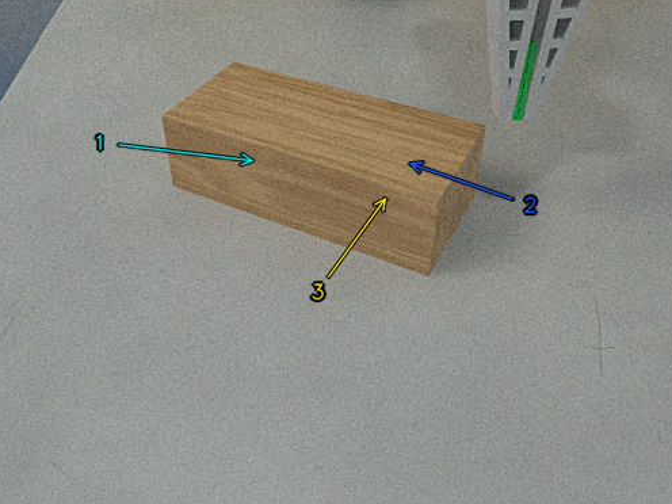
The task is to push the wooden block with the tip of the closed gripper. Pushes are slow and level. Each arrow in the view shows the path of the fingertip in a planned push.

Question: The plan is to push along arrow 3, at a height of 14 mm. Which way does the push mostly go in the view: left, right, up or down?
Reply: up

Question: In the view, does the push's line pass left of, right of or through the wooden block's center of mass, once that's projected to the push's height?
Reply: Right of it

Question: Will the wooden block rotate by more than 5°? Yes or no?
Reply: Yes
